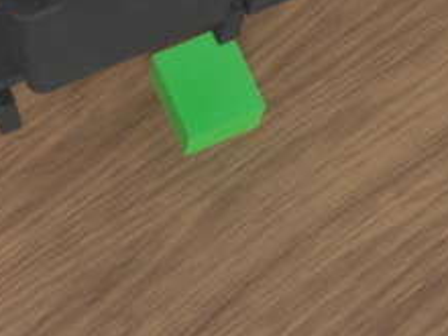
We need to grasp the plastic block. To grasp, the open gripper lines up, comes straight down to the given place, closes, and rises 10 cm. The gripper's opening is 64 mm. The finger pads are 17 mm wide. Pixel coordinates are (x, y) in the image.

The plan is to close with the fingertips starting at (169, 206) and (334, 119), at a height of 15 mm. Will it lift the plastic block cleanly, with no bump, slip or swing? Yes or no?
No
